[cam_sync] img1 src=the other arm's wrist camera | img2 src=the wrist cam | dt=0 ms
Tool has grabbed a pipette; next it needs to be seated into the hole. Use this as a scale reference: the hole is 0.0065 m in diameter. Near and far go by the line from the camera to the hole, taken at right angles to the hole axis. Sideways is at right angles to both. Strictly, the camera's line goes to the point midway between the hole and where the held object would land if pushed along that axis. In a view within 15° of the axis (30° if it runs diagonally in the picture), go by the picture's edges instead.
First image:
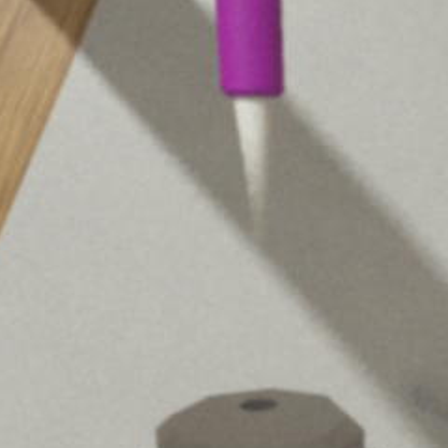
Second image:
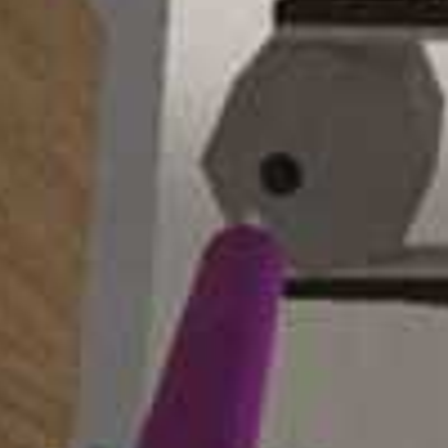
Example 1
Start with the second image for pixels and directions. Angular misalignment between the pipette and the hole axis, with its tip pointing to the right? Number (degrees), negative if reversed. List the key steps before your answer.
Tip at [255, 215]
50 mm back along its center line: [223, 345]
If it were straight, that would be at [186, 349]
The difference has a component of 31.2 px to the right
At about 10.41 px/mm, that's 31.2 / 10.41 = 3.0 mm
Its rear end leans asin(3.0 / 50) = 3° that way, so its tip points to the left
Final answer: -3
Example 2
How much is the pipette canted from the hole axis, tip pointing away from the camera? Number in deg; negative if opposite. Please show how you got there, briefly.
Tip at [255, 215]
50 mm back along its center line: [223, 345]
If it were straight, that would be at [186, 349]
The difference has a component of 19.6 px nearer to the camera
At about 9.71 px/mm, that's 19.6 / 9.71 = 2.0 mm
Its rear end leans asin(2.0 / 50) = 2° that way, so its tip points further from the camera
Final answer: +2
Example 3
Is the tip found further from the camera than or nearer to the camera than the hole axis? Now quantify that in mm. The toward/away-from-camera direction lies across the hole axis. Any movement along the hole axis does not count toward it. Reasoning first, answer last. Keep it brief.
The second image: tip at [255, 215], hole at [279, 174]
The first image: tip at [259, 241], hole at [258, 404]
Let g be the gap along the axis, d the offset away from the second image's camera, and s the offset to the right in the second image
s ≈ -0.5 mm
In the second image it looks 5.9 mm out along the axis: 0.26 g + 0.96 d = 5.9
In the first image it looks 25.7 mm out along the axis: 0.95 g + 0.19 d - 0.26 s = 25.7
Solving: g = 27.2 mm, d = -1.2 mm
Final answer: Nearer, 1.2 mm
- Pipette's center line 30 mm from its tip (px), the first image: [250, 33]
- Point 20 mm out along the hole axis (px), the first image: [253, 287]
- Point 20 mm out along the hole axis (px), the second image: [261, 211]
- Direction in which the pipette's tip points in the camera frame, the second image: [-0.03, -0.26, 0.97]
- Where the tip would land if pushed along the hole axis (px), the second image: [281, 165]
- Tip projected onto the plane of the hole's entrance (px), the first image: [267, 405]
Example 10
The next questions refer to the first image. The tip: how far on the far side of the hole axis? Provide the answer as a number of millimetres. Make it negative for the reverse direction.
-0.4
